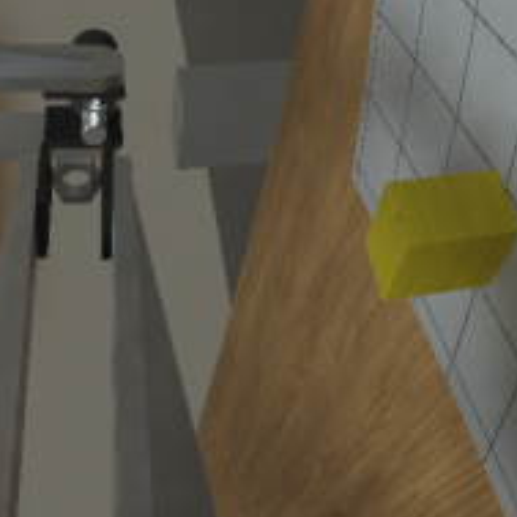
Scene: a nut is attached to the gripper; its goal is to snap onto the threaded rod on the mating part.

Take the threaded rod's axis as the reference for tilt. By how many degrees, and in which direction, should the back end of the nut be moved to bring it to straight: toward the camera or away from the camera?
9.3°, away from the camera

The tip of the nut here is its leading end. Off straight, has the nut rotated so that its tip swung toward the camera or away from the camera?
Away from the camera
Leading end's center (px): (76, 172)
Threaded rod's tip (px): (93, 135)
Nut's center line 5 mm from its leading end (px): (76, 184)
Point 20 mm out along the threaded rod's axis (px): (93, 190)
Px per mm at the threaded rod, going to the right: 4.3
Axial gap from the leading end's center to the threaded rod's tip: 17.1 mm
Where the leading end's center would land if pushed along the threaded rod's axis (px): (77, 127)
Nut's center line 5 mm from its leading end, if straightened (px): (75, 187)
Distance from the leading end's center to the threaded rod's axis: 4.5 mm
